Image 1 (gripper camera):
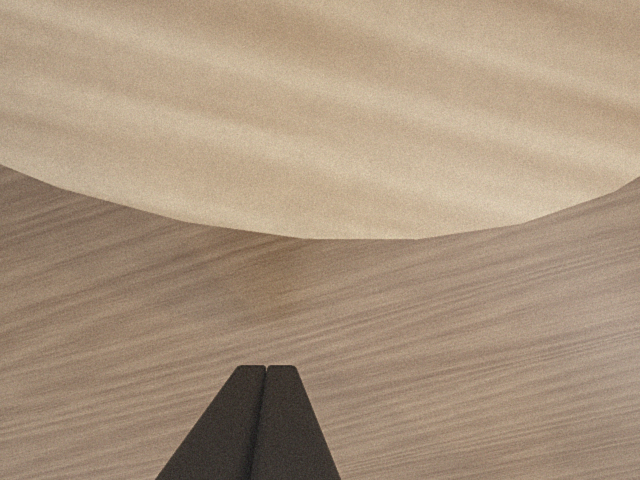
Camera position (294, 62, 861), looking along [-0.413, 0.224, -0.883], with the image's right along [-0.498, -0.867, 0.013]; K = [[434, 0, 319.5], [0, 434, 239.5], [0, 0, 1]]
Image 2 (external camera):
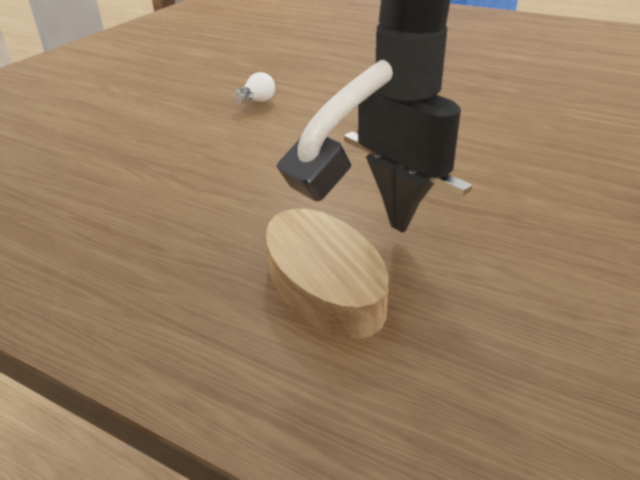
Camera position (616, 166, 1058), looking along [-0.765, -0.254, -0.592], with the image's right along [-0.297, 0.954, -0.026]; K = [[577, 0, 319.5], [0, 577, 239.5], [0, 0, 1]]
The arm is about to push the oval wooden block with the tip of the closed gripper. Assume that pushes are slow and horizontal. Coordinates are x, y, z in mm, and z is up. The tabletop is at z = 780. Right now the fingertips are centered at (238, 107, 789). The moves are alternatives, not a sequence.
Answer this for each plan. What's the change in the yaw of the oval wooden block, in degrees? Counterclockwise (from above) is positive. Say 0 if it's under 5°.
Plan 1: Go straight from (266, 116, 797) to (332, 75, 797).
-38
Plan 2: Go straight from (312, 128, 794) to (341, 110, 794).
-19
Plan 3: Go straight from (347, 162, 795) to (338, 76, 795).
-24
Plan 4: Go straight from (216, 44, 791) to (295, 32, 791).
26
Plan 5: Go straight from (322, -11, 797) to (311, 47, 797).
0
